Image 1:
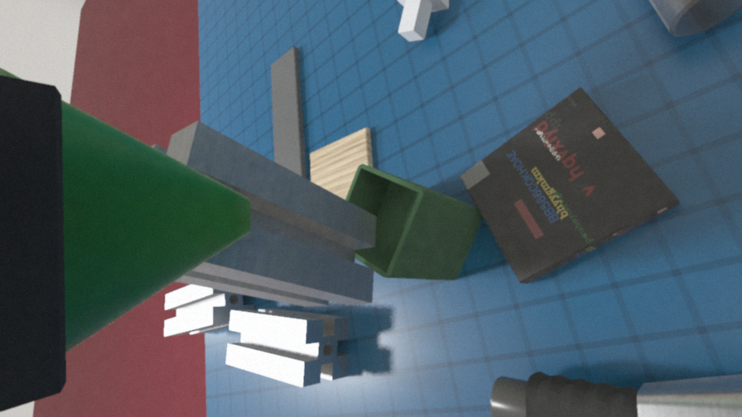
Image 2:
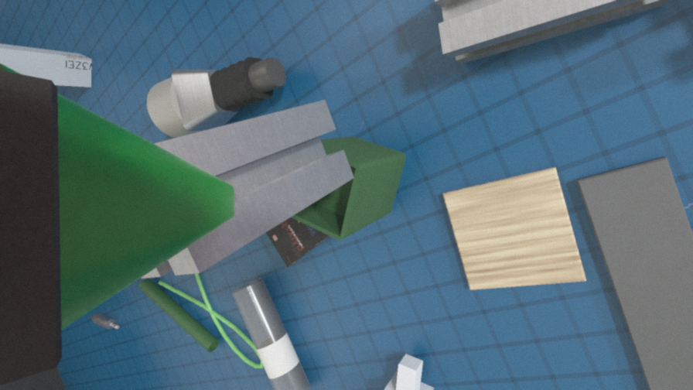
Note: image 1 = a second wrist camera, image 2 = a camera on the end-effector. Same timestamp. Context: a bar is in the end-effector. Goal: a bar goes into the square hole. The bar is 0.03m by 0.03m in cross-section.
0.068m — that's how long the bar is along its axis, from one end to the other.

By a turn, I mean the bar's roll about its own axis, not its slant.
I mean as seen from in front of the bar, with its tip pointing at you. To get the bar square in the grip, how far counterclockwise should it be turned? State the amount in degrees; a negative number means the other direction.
10

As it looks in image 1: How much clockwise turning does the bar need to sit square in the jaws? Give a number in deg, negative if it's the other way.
10

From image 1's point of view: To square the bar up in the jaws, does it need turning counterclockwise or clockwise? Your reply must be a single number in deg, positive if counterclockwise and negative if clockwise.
-10
